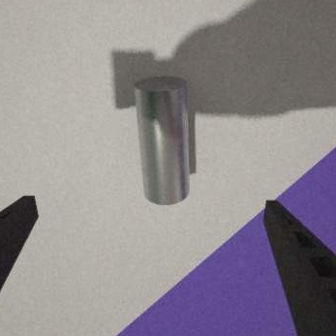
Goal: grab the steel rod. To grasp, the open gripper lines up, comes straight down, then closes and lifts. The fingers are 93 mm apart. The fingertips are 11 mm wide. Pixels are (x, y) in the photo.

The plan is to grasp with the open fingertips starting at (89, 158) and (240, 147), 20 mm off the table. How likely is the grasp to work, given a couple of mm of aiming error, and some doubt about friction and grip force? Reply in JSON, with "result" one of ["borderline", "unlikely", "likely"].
{"result": "borderline"}
